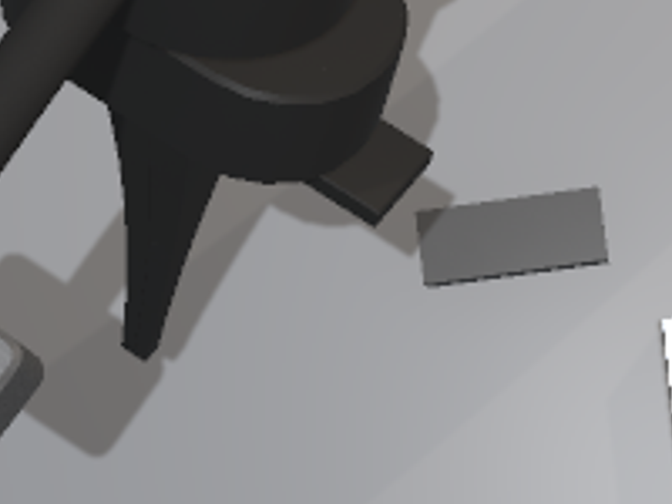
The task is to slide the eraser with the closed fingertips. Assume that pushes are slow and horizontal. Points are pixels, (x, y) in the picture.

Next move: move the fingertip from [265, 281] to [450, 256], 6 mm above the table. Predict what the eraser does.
It slides along with almost no turn.
